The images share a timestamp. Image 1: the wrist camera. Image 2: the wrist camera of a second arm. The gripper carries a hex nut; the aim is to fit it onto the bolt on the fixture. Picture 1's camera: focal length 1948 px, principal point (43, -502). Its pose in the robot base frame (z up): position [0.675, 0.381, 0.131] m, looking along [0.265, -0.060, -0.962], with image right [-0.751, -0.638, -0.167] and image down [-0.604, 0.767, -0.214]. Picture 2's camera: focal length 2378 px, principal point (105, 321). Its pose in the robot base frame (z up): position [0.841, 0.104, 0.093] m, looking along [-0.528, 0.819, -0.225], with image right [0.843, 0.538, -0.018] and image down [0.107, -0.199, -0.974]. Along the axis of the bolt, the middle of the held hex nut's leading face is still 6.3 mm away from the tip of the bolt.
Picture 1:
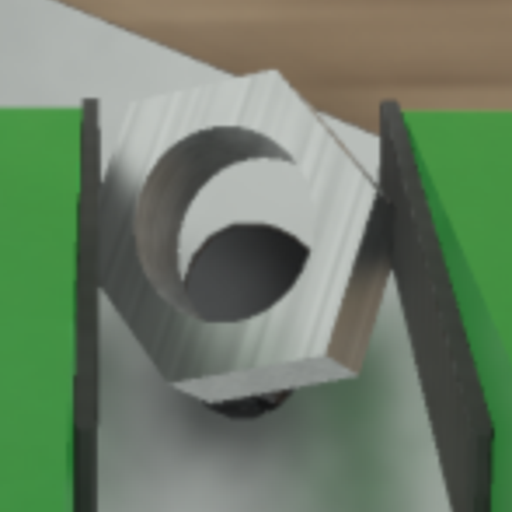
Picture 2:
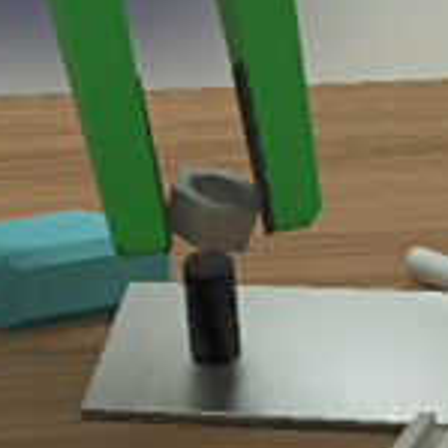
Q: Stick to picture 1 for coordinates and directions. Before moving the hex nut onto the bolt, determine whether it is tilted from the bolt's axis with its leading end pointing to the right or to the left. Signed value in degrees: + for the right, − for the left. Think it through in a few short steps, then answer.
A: Leading end at (262, 250)
10 mm back along its center line: (202, 207)
If it were straight, that would be at (277, 206)
The difference has a component of 73.7 px to the left
At about 22.1 px/mm, that's 73.7 / 22.1 = 3.3 mm
Its rear end leans asin(3.3 / 10) = 19° that way, so its leading end points to the right
Final answer: 19

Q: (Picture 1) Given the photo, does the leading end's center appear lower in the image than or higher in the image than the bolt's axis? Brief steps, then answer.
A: Leading end at (262, 250), bolt at (257, 299)
Gap along the axis ≈ 6.3 mm
Pushed straight on, it lands at (254, 273)
Its miss has a component of 25.3 px toward the top of the picture
Scale that way ≈ 20.54 px/mm
Offset = 25.3 / 20.54 = 1.2 mm
Final answer: higher
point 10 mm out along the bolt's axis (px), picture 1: (270, 262)
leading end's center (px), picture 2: (206, 229)
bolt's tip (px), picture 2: (207, 262)
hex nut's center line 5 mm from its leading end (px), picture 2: (215, 199)
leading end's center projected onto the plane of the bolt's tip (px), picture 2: (210, 266)
